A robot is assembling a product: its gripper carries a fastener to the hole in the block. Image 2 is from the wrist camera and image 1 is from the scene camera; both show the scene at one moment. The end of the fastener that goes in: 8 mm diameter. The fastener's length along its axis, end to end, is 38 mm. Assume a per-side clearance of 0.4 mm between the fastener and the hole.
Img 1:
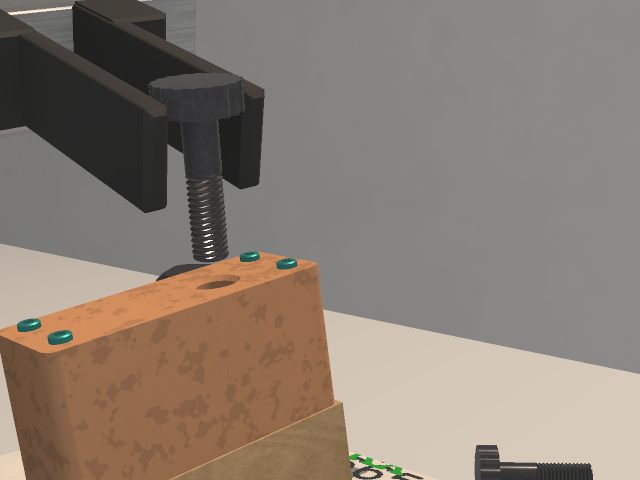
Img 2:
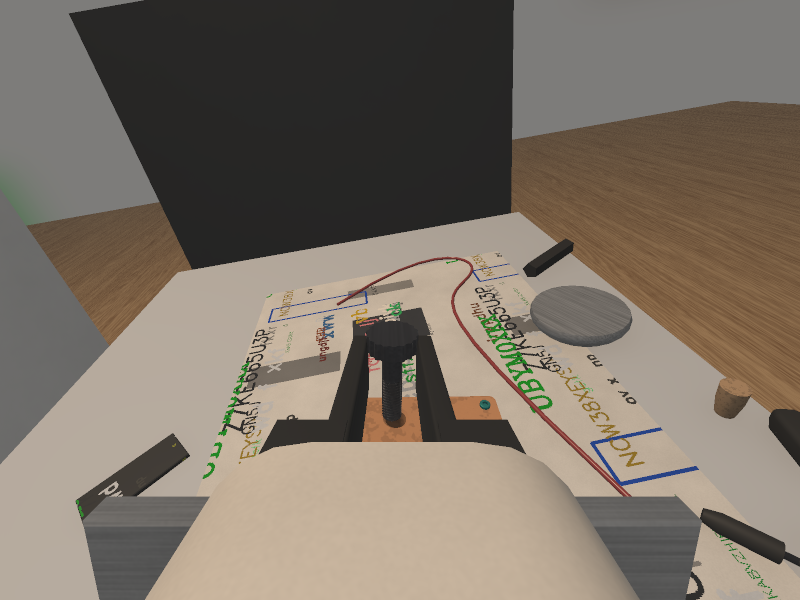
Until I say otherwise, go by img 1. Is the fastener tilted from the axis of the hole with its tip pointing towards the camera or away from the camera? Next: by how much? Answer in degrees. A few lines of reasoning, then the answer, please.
If it were straight, the fastener would be seen about 77° from end-on
It's seen about 71° from end-on
Its rear end leans 77 - 71 = 6° towards the camera, so its tip points away from the camera
=> 6° away
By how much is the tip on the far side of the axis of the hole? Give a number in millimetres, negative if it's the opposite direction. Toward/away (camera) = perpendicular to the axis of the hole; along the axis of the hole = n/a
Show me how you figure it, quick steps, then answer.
Img 1: tip at (210, 256), hole at (214, 281)
Img 2: tip at (391, 414), hole at (395, 417)
Let g be the gap along the axis, d the offset away from img 1's camera, and s the offset to the right in img 1
s ≈ 0.0 mm
In img 1 it looks 5.5 mm out along the axis: 0.97 g + 0.25 d = 5.5
In img 2 it looks 1.0 mm out along the axis: 0.65 g - 0.66 d + 0.38 s = 1.0
Solving: g = 4.8 mm, d = 3.2 mm
=> 3.2
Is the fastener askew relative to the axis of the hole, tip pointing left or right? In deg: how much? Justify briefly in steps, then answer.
Tip at (210, 256)
30 mm back along its center line: (199, 120)
If it were straight, that would be at (190, 118)
The difference has a component of 8.7 px right
At about 4.83 px/mm, that's 8.7 / 4.83 = 1.8 mm
Its rear end leans asin(1.8 / 30) = 3° that way, so its tip points left
=> 3° left
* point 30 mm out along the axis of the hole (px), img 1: (194, 143)
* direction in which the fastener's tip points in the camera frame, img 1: [0.04, 0.95, 0.32]
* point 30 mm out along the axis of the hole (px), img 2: (396, 362)
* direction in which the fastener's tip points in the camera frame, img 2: [0.00, 0.92, 0.39]
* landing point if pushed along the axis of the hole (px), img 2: (391, 422)
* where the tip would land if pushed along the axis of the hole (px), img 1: (214, 278)
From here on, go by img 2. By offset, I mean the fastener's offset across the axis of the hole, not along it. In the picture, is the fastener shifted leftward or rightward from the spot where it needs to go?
It's shifted leftward.
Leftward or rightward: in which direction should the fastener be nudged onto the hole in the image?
Rightward
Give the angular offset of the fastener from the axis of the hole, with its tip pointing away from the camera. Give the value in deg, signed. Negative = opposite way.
-7
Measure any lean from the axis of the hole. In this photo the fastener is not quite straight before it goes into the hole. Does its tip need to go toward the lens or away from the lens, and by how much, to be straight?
Away from the lens, 7°
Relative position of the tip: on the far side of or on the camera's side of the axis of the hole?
camera's side
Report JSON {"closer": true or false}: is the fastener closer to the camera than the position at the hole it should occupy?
{"closer": true}
